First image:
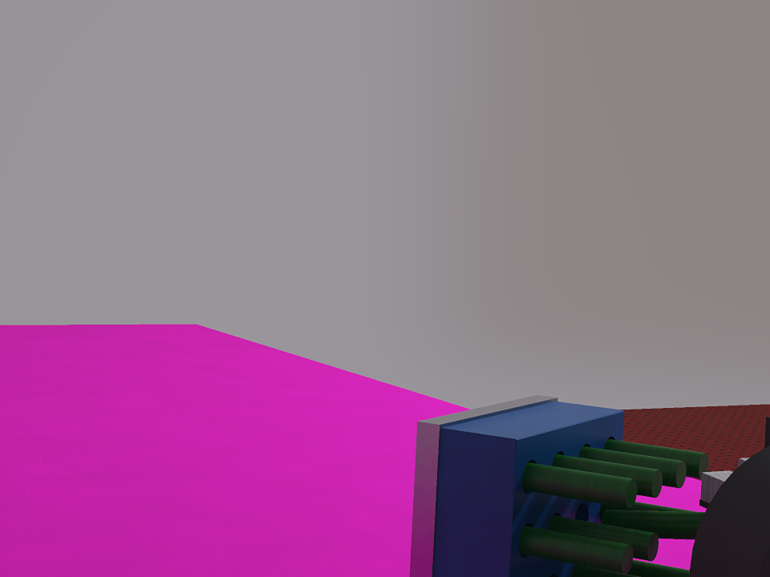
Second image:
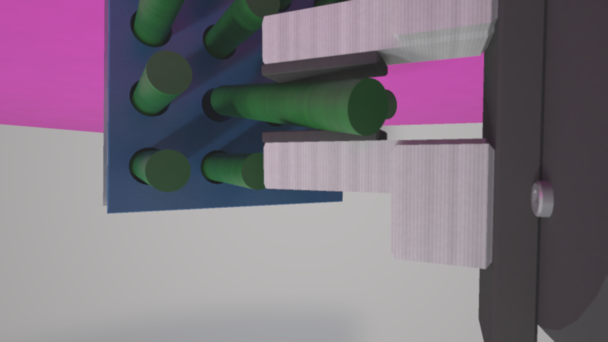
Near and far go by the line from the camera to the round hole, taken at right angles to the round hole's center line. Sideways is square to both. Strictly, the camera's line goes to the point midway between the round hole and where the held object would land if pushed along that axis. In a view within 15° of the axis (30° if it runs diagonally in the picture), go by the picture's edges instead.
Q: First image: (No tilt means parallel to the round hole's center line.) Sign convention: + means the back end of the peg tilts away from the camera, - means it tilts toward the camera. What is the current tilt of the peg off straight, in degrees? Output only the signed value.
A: -6
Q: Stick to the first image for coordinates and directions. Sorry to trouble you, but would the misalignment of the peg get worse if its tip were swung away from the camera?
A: Yes
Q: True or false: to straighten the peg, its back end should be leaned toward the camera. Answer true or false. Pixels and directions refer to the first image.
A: false
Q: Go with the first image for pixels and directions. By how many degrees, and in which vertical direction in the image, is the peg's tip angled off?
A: 7° down
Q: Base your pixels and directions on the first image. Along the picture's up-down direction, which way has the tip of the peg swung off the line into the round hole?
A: Downward
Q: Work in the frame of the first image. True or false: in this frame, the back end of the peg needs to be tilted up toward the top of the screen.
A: False
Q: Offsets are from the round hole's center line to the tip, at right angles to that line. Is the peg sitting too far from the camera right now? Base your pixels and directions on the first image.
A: Yes
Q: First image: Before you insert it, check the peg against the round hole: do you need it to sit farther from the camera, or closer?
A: Closer
